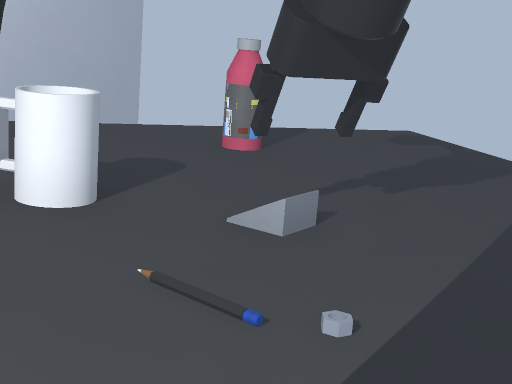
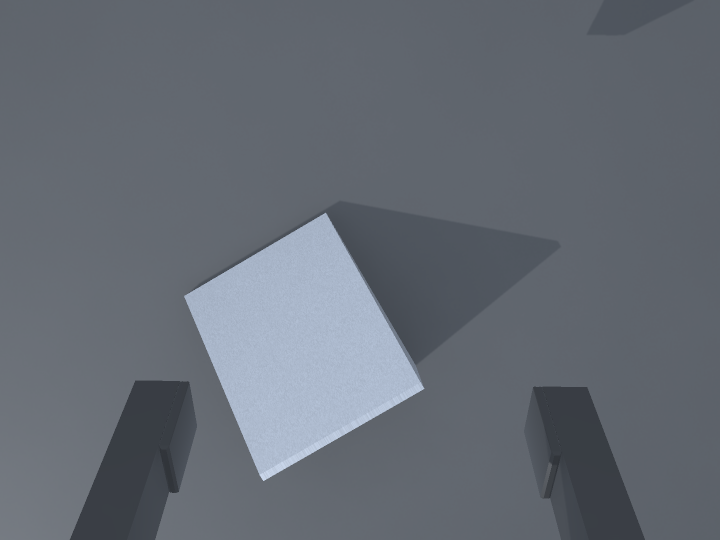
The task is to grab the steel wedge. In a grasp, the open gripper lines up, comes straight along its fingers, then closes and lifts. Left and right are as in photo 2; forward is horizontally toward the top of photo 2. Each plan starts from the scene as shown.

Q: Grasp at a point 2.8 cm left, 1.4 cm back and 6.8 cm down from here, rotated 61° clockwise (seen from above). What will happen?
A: It slips out of the fingers as they lift.

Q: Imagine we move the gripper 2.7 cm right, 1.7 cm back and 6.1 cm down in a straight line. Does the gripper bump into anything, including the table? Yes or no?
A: Yes

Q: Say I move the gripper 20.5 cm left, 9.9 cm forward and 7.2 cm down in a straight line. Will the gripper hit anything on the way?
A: Yes.
